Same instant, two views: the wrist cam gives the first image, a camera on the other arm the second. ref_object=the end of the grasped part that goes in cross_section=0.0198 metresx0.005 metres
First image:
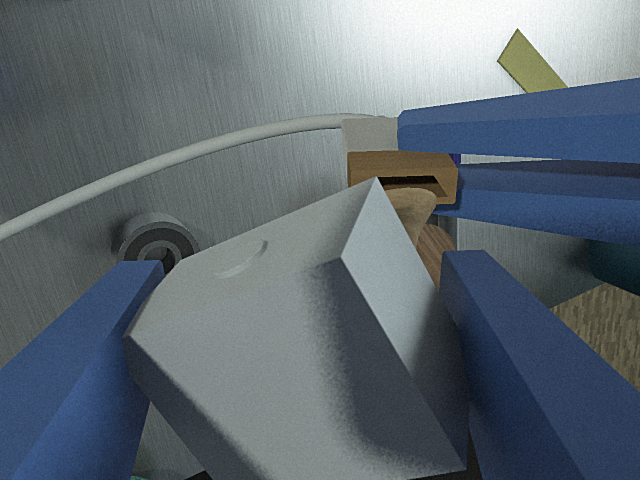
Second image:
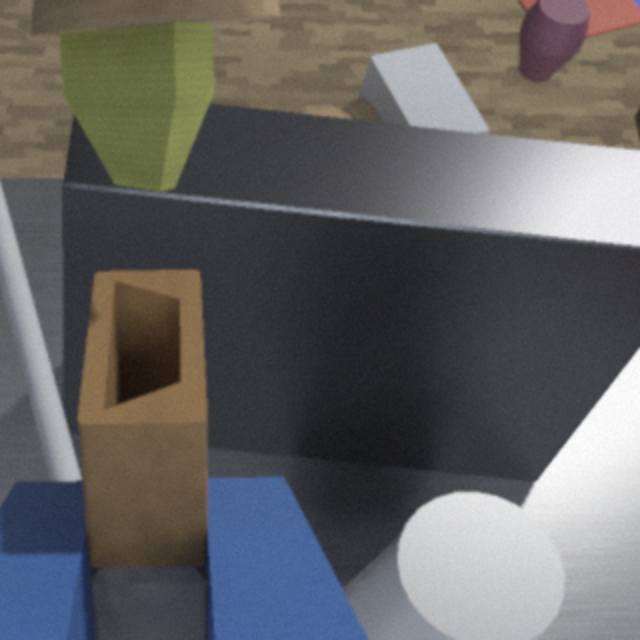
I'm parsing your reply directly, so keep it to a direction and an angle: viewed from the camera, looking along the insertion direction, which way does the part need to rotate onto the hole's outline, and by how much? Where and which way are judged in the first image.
clockwise 28°
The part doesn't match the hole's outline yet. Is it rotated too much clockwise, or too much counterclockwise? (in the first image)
It's rotated too much counterclockwise.
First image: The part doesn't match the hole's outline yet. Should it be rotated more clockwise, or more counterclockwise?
It should be rotated more clockwise.
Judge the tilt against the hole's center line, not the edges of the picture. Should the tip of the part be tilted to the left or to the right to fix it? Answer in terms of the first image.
The tip should be tilted to the left.
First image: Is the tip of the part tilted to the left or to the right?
The tip is tilted to the right.
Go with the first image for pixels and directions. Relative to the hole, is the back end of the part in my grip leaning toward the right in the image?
No
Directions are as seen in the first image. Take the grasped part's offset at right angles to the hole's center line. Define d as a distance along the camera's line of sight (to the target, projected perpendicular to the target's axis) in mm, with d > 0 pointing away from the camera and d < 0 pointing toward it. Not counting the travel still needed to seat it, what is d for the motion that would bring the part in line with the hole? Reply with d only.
2.9
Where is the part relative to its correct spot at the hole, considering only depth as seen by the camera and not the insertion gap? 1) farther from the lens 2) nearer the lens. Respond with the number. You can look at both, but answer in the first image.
2
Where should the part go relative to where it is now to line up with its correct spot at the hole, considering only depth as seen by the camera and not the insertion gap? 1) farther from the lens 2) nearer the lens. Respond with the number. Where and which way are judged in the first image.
1
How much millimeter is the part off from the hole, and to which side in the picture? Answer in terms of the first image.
8.8 mm to the left
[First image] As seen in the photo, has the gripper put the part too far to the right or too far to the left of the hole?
It has put it too far to the left.
